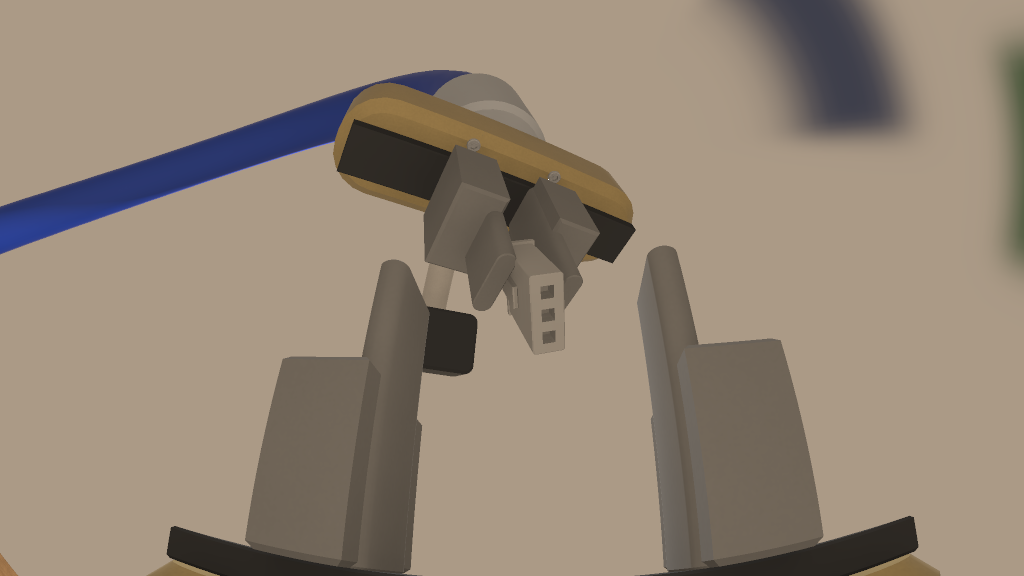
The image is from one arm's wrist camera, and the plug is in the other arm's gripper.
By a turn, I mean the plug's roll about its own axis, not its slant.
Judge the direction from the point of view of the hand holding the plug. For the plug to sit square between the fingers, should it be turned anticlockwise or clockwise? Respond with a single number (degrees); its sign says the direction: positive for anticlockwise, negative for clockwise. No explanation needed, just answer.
+26
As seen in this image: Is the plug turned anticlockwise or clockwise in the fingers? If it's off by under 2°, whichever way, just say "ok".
anticlockwise
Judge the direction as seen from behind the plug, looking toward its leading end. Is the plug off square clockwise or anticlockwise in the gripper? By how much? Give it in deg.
clockwise, 26°
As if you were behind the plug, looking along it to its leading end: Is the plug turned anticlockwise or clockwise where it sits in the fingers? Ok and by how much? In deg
clockwise, 26°
